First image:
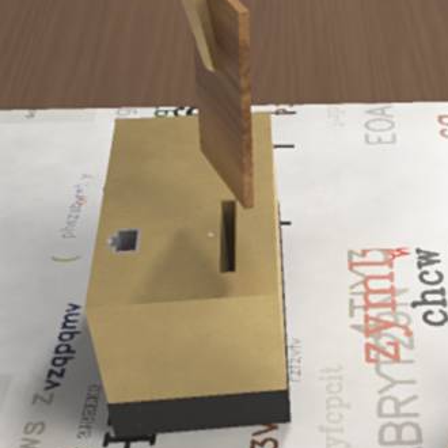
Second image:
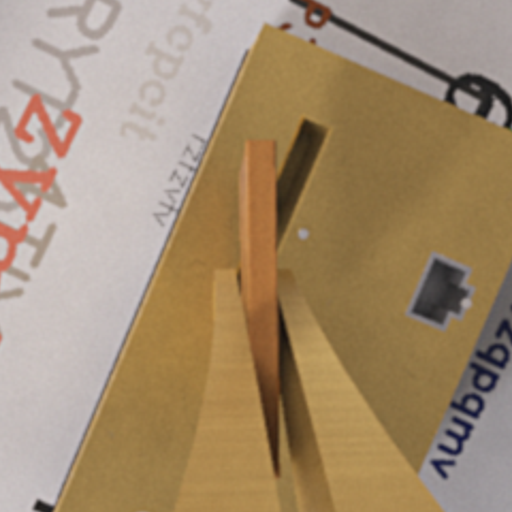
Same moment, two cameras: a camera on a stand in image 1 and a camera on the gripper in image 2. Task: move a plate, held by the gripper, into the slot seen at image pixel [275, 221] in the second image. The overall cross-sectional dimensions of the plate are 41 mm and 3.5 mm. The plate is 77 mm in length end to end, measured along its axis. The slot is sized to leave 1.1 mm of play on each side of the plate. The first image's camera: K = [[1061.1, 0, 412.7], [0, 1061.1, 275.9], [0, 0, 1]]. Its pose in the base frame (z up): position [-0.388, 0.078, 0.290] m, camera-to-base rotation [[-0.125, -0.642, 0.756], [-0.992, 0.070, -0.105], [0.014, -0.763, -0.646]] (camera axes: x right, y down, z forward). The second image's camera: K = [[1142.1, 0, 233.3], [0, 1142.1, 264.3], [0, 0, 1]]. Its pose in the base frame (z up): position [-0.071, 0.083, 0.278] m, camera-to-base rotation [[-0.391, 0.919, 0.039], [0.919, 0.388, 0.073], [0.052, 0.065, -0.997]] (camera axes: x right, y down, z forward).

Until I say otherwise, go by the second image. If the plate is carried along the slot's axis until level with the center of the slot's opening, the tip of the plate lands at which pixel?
[245, 279]

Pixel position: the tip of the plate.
[250, 285]

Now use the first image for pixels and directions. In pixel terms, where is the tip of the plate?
[226, 178]

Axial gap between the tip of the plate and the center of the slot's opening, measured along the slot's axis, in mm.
16 mm

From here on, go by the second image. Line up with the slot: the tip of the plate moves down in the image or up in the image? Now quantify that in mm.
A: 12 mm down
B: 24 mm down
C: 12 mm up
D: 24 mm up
C

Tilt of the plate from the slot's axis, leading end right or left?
right

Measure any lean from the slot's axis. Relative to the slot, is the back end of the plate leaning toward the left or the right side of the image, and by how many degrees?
Toward the left side, 3 degrees

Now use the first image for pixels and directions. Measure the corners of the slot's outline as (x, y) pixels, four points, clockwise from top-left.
[220, 200], [235, 199], [235, 270], [219, 272]

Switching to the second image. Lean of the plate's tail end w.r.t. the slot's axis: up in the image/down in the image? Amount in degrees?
3° up

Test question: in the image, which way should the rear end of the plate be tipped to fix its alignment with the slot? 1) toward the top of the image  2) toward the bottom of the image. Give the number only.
2

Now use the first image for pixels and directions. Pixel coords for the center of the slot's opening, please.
[227, 234]

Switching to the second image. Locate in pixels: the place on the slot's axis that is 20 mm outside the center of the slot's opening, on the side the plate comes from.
[284, 224]

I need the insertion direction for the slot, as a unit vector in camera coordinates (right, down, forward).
[-0.05, -0.06, 1.00]

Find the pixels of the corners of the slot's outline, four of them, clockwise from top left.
[304, 117], [329, 128], [245, 325], [220, 314]

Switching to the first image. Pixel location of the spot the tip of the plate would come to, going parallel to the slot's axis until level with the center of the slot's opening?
[230, 212]

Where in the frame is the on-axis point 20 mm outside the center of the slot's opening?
[222, 189]

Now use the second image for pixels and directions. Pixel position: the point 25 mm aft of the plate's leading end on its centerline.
[253, 291]

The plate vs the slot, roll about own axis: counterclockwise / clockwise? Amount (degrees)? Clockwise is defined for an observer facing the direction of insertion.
24° counterclockwise

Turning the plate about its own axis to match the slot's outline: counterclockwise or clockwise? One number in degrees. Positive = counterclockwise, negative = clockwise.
-24

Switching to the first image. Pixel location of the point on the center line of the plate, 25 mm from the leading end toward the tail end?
[223, 121]

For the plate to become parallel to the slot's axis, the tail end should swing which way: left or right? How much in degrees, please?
3° left

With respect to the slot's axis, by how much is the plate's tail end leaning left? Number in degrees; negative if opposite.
-3
